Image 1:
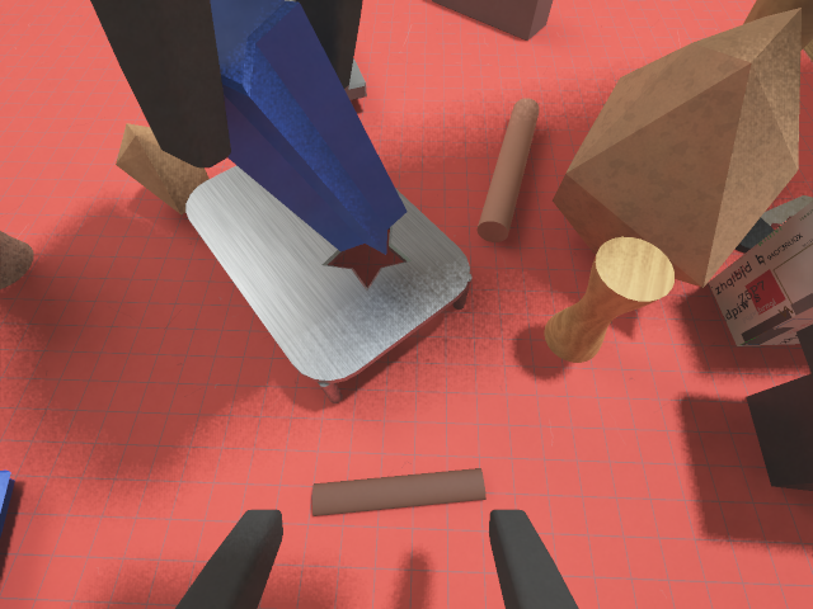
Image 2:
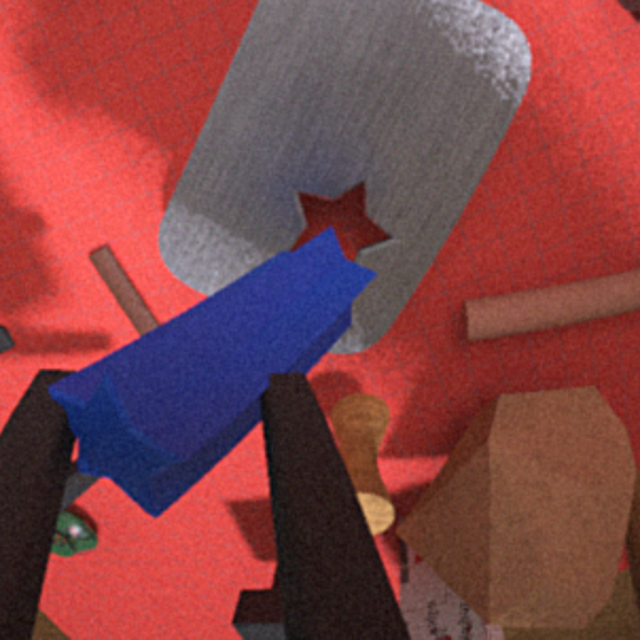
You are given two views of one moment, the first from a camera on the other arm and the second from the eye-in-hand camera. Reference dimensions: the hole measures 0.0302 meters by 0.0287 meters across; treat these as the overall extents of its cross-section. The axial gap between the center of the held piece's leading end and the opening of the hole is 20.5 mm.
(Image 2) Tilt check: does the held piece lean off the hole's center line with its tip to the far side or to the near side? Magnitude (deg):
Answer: 3° to the far side

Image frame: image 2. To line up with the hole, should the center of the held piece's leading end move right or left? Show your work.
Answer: Tip at (327, 276), hole at (337, 231)
Gap along the axis ≈ 20.5 mm
Pushed straight in, it lands at (330, 244)
Its miss has a component of 6.4 px left
Scale that way ≈ 3.62 px/mm
Offset = 6.4 / 3.62 = 1.8 mm
So: right

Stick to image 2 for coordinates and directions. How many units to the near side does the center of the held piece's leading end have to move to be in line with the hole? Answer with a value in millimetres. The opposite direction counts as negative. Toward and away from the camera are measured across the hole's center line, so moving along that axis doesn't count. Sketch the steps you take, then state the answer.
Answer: Image 2: tip at (327, 276), hole at (337, 231)
Image 1: tip at (368, 222), hole at (366, 251)
Let g be the gap along the axis, d the offset away from image 2's camera, and s the offset to the right in image 2
s ≈ -1.8 mm
In image 2 it looks 11.1 mm out along the axis: 0.36 g + 0.93 d + 0.01 s = 11.1
In image 1 it looks 9.0 mm out along the axis: 0.59 g - 0.48 d + 0.65 s = 9.0
Solving: g = 20.5 mm, d = 4.0 mm
So: 4.0

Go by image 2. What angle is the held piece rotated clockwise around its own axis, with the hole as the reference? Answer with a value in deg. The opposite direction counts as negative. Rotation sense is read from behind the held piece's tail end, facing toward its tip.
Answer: -23

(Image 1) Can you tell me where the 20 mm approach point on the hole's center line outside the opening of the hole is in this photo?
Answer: (361, 215)

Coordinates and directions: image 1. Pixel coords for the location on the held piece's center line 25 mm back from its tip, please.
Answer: (341, 187)

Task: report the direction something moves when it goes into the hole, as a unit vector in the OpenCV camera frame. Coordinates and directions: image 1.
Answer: [0.00, 0.46, 0.89]

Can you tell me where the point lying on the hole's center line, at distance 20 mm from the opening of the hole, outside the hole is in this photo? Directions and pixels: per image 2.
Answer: (336, 261)

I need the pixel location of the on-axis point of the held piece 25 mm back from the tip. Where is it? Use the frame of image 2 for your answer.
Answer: (280, 317)

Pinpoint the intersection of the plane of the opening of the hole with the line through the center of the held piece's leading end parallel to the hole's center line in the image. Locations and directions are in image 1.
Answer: (373, 258)
